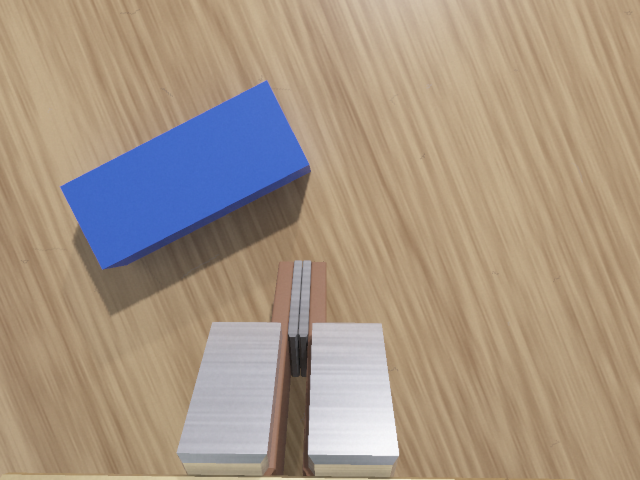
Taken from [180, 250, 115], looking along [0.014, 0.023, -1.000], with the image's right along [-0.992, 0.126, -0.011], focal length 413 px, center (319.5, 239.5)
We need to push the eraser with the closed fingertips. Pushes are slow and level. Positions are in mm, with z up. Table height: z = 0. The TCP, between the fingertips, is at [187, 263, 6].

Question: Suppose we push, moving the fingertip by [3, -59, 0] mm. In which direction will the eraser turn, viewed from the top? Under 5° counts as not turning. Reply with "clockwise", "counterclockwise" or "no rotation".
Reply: counterclockwise

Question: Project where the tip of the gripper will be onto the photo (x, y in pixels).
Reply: [264, 61]
